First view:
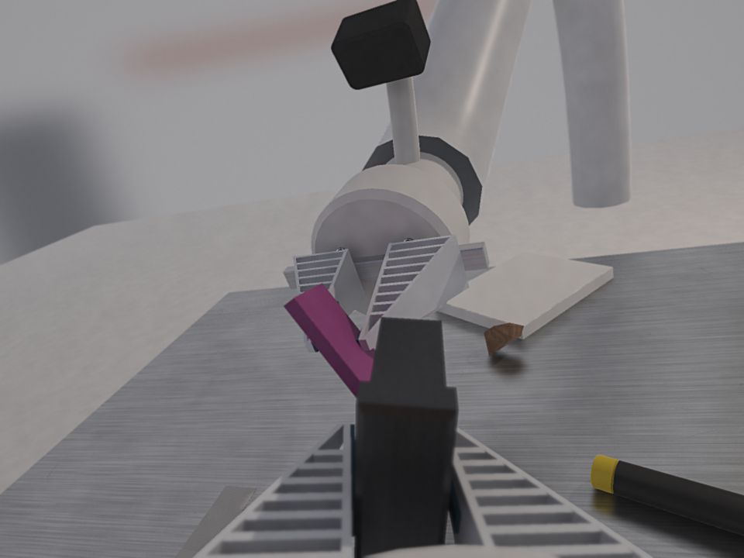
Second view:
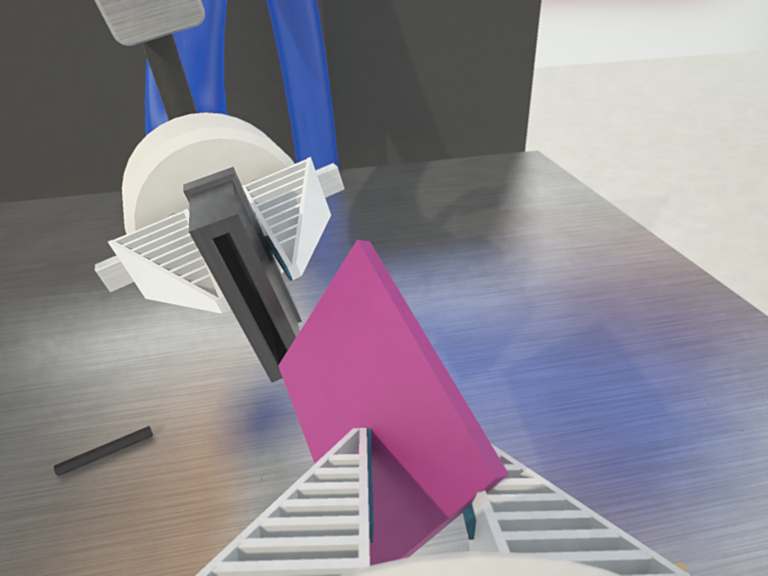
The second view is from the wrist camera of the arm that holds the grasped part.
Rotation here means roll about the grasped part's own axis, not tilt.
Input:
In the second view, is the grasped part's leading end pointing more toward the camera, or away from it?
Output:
away
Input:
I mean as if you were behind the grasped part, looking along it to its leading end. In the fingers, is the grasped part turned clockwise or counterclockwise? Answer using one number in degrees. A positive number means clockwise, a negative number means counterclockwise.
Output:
31
